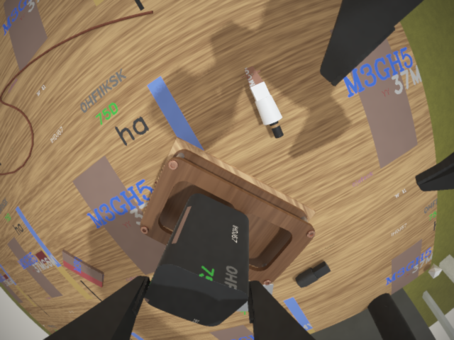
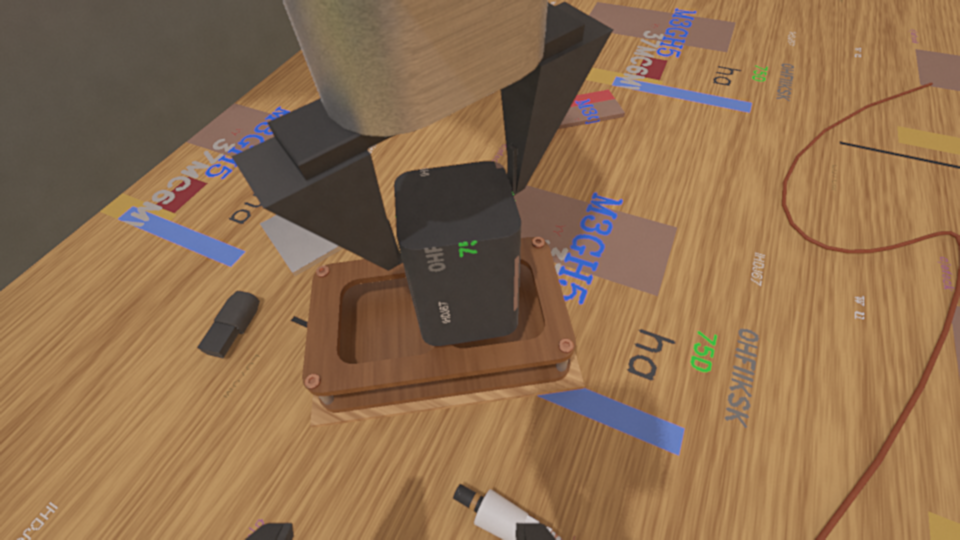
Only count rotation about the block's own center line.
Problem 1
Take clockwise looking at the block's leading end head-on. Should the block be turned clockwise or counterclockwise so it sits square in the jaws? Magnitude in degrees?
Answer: 27 degrees clockwise
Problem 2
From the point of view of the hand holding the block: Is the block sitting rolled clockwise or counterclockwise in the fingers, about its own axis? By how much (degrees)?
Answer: 27 degrees clockwise
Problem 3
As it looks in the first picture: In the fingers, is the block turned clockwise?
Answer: Yes
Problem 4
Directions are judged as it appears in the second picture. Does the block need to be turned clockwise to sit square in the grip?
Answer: No
